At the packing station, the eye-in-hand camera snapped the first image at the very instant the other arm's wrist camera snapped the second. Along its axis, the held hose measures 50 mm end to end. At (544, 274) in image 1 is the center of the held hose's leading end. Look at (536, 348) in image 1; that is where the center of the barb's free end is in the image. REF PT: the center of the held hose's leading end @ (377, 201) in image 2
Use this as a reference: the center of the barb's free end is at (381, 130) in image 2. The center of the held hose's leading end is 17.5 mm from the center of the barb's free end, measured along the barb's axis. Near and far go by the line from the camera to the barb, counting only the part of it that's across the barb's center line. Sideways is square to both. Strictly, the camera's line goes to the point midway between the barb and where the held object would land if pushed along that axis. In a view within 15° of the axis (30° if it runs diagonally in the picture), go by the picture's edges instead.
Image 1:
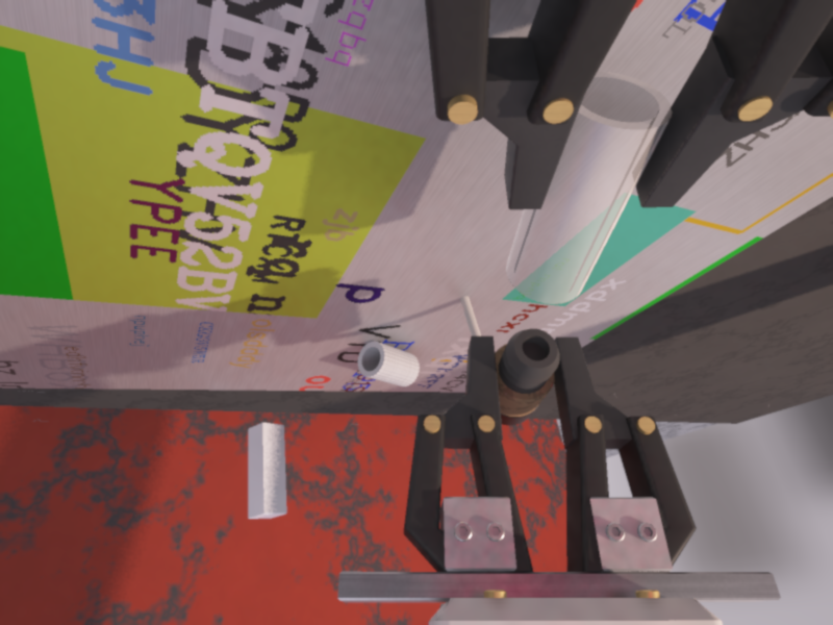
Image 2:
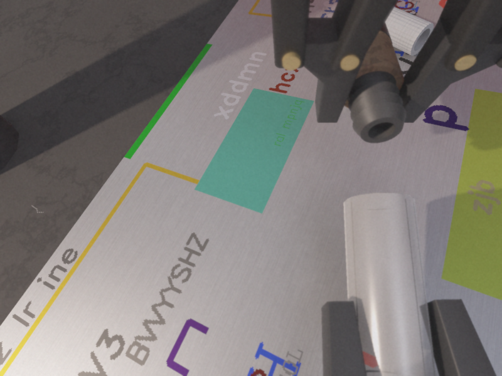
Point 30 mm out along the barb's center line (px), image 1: (565, 297)
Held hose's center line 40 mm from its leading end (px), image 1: (597, 144)
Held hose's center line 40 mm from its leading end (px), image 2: (388, 339)
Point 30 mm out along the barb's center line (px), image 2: (405, 221)
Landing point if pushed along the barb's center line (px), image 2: (367, 156)
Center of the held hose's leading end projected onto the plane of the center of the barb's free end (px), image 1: (529, 305)
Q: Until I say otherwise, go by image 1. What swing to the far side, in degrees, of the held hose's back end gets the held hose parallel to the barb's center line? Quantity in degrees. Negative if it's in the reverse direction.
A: -11
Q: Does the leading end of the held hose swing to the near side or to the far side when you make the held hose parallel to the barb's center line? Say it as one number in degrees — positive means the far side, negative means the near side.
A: 11
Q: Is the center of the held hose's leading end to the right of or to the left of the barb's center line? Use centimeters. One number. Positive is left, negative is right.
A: 0.72
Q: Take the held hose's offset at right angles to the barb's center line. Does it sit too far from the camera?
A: Yes.
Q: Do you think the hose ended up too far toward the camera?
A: No
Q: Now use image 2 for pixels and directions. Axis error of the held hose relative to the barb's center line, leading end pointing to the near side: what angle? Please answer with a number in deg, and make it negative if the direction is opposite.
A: 8
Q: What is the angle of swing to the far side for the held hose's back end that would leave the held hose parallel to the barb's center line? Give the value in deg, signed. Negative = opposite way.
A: -8
